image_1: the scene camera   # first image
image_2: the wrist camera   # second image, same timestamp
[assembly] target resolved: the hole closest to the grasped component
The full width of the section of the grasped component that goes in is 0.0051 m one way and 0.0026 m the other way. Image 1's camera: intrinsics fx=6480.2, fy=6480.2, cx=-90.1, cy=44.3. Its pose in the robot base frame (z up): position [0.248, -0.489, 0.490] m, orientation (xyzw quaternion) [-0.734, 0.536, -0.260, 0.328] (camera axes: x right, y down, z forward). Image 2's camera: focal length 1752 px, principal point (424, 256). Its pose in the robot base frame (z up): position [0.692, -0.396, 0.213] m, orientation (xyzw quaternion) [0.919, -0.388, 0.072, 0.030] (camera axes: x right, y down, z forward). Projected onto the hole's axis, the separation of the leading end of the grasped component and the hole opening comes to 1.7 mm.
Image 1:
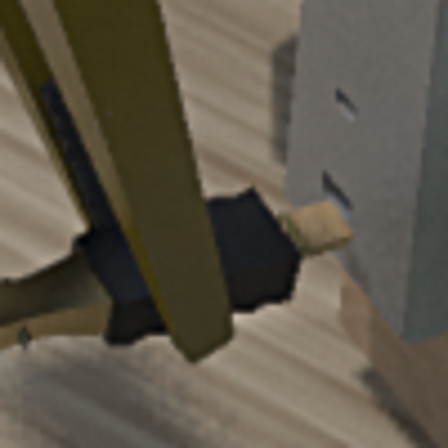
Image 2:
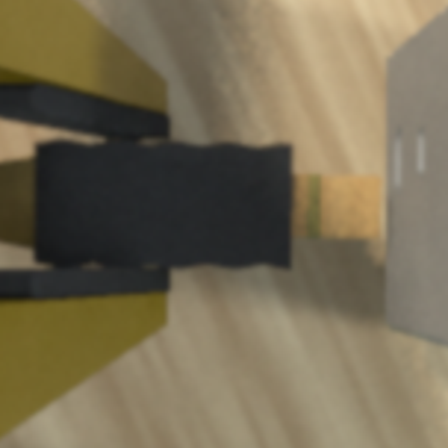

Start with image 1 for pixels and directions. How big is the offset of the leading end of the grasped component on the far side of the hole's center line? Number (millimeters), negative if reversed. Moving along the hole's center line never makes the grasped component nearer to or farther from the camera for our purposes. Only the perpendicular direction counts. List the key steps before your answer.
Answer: Image 1: tip at (339, 226), hole at (335, 197)
Image 2: tip at (377, 206), hole at (398, 161)
Let g be the gap along the axis, d the offset away from image 1's camera, and s the offset downward in image 1
s ≈ 2.8 mm
In image 1 it looks 0.5 mm out along the axis: 0.91 g + 0.42 d = 0.5
In image 2 it looks 3.7 mm across the axis (down is positive): -0.64 d + 0.77 s = 3.7
Solving: g = 1.7 mm, d = -2.4 mm
Answer: -2.4
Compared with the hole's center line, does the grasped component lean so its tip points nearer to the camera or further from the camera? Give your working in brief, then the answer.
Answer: If it were straight, the grasped component would be seen about 65° from end-on
It's seen about 62° from end-on
Its back end leans 65 - 62 = 3° nearer to the camera, so its tip points further from the camera
Answer: further
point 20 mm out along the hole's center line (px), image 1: (155, 257)
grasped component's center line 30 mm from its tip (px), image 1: (68, 298)
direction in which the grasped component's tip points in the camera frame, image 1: [0.89, -0.21, 0.41]
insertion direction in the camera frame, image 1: [0.89, -0.28, 0.36]
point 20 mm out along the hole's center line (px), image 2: (151, 158)
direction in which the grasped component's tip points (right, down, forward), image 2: [0.97, 0.01, 0.23]
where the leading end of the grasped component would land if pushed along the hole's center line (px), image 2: (397, 206)
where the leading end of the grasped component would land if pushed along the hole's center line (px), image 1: (355, 221)
